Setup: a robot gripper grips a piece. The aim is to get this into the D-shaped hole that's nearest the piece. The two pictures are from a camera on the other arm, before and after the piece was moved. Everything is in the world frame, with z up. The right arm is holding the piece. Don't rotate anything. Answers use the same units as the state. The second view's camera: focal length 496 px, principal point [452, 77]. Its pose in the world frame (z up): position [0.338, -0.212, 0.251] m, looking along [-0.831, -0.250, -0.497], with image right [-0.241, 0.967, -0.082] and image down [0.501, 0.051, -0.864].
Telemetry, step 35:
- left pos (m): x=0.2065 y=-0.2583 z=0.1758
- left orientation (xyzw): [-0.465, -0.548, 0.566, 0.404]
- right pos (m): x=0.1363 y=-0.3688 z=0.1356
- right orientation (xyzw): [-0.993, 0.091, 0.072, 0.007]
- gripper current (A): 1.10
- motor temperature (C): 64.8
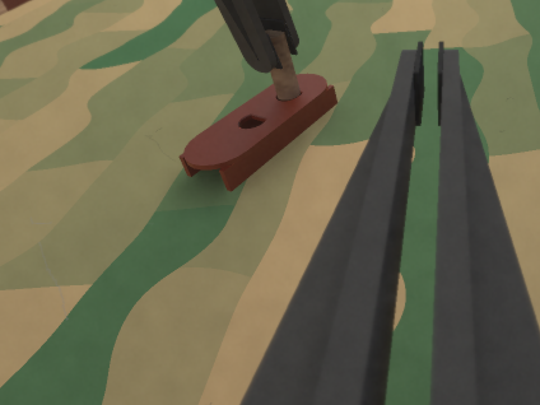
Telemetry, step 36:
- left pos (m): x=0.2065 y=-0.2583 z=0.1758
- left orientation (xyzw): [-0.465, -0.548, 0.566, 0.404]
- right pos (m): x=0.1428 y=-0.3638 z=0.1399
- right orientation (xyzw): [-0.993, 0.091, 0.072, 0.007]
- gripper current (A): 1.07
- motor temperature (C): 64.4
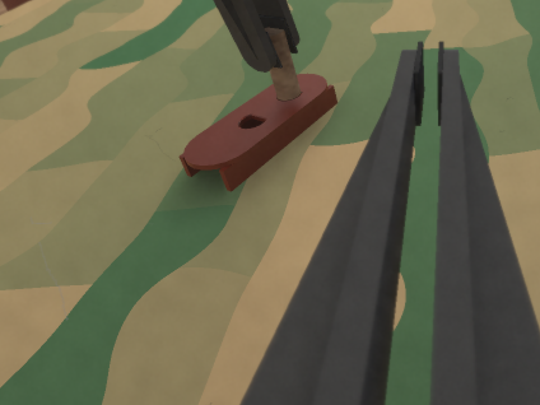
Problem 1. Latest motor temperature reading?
64.4 C
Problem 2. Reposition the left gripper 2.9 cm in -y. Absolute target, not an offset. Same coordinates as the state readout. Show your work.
Now at x=0.2065 y=-0.2583 z=0.1758
Move by x=0.0000 y=-0.0290 z=0.0000
x: 0.2065 + 0.0000 = 0.2065
y: -0.2583 - 0.0290 = -0.2873
z: 0.1758 + 0.0000 = 0.1758
So: x=0.2065 y=-0.2873 z=0.1758
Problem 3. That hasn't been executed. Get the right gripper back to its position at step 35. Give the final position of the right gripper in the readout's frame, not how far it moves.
x=0.1363 y=-0.3688 z=0.1356
